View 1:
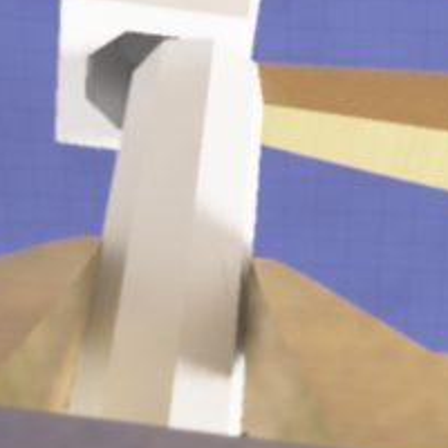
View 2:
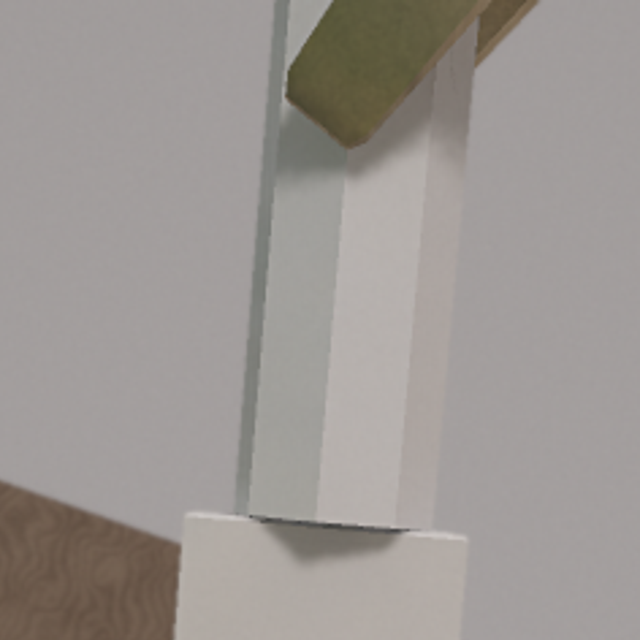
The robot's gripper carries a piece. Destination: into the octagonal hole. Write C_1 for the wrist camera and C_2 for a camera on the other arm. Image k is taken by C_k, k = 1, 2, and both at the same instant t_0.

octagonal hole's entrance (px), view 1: (148, 84)
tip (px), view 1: (197, 89)
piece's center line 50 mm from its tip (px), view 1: (164, 351)
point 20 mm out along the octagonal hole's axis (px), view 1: (132, 175)
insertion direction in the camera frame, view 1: [0.07, -0.67, 0.74]
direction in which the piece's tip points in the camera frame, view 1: [0.07, -0.67, 0.74]
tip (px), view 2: (331, 522)
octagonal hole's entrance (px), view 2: (327, 522)
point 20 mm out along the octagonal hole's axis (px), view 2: (344, 316)
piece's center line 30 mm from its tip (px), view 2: (359, 196)
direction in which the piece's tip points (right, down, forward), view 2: [-0.09, 0.99, 0.09]
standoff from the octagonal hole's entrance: 0 mm
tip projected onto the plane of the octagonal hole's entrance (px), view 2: (331, 523)
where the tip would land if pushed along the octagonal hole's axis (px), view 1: (198, 88)
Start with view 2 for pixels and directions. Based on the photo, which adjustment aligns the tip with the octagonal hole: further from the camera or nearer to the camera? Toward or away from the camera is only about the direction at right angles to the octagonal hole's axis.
further
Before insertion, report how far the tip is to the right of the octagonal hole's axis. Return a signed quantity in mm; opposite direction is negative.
0
